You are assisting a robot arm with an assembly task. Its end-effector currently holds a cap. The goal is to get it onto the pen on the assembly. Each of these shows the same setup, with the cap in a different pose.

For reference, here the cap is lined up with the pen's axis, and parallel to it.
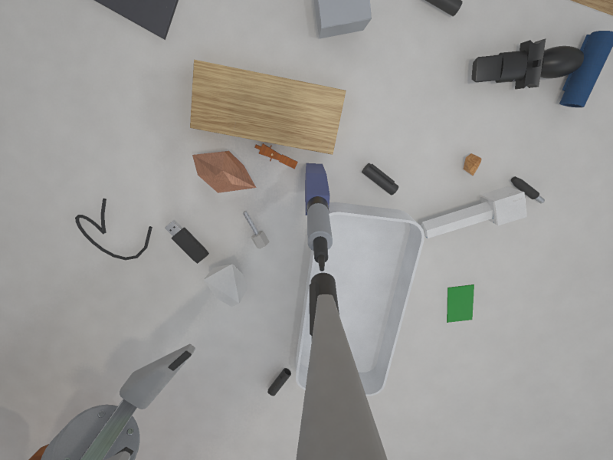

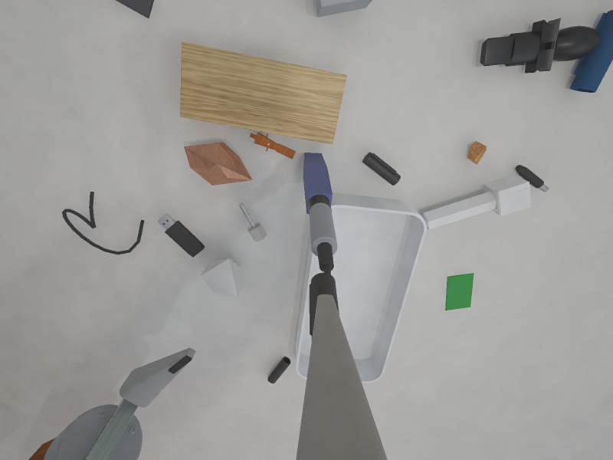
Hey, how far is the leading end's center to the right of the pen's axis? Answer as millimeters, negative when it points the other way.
-2.6
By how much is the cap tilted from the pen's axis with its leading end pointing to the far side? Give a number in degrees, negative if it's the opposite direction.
+4.4
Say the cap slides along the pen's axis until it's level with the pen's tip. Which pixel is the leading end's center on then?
(322, 280)
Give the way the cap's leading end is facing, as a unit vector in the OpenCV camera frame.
[0.00, -0.49, 0.87]

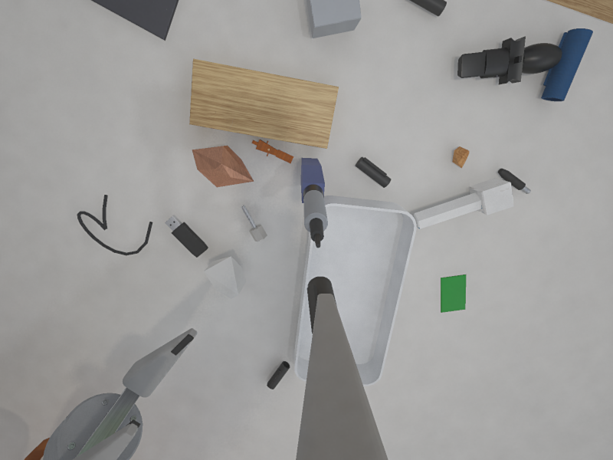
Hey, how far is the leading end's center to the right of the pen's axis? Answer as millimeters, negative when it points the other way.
-1.1
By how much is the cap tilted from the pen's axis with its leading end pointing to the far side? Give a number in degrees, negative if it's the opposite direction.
+3.0
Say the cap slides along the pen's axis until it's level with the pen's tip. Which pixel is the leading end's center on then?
(317, 257)
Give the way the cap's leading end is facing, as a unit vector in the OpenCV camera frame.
[-0.06, -0.42, 0.90]

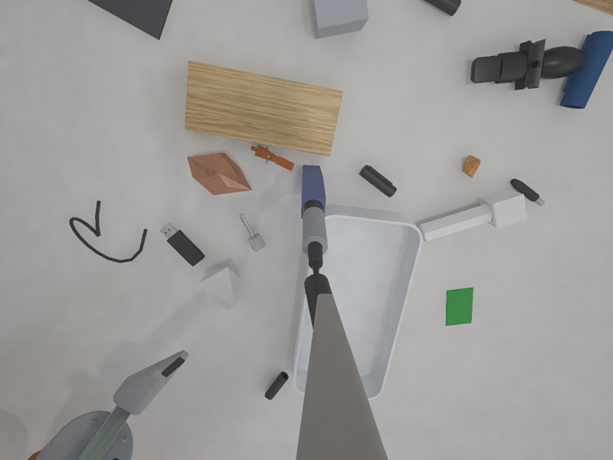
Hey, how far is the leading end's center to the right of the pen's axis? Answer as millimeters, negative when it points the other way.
-0.2
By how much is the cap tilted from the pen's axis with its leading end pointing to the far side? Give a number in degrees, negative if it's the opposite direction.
-0.5
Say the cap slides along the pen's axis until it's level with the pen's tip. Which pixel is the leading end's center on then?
(315, 276)
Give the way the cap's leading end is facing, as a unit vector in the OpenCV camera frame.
[-0.14, -0.49, 0.86]
